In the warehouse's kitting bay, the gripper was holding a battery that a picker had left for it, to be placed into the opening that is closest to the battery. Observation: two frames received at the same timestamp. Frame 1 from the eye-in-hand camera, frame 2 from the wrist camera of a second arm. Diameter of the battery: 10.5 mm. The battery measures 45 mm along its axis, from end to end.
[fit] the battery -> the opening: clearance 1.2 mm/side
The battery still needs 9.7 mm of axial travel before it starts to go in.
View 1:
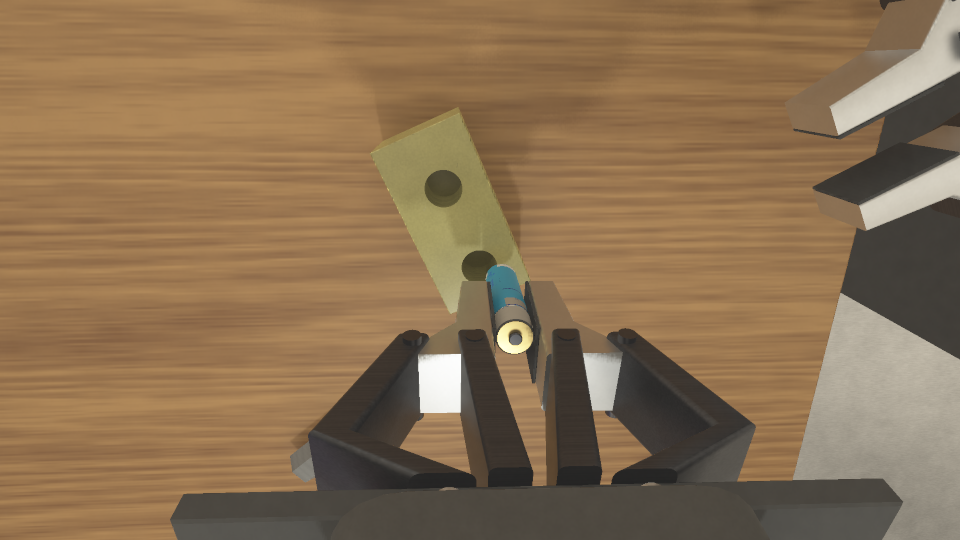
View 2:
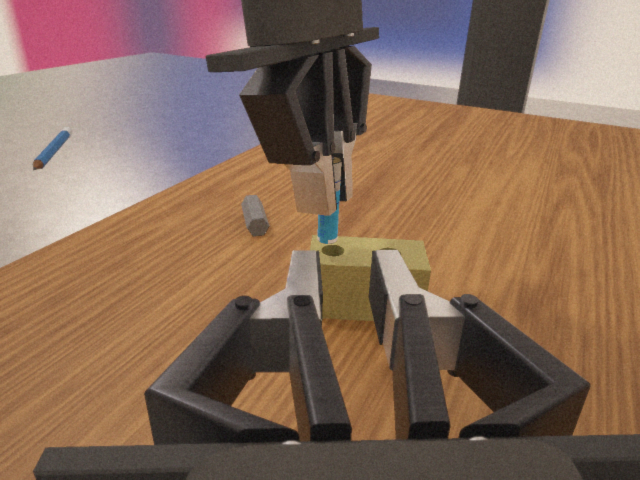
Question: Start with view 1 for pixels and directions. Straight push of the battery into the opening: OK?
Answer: No. Move the battery 6.7 mm to the left and 1.7 mm toward the viewer. Then guide it straight in.
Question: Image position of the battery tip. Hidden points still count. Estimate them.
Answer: (501, 277)
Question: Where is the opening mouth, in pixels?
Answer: (479, 267)
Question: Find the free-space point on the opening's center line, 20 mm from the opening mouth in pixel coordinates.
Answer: (482, 288)
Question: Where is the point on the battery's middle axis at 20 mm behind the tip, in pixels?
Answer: (506, 301)
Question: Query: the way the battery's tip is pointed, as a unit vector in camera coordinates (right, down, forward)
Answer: [-0.05, -0.34, 0.94]
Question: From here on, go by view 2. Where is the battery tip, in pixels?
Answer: (327, 239)
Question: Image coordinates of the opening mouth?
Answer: (332, 250)
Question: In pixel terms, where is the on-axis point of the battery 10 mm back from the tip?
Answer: (328, 222)
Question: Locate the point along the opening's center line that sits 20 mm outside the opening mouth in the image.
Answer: (334, 217)
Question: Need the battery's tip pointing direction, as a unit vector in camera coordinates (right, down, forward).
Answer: [-0.03, 0.88, 0.47]
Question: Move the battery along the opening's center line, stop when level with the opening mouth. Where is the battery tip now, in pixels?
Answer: (326, 255)
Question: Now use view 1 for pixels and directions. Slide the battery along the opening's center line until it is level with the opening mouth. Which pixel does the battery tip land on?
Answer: (498, 268)
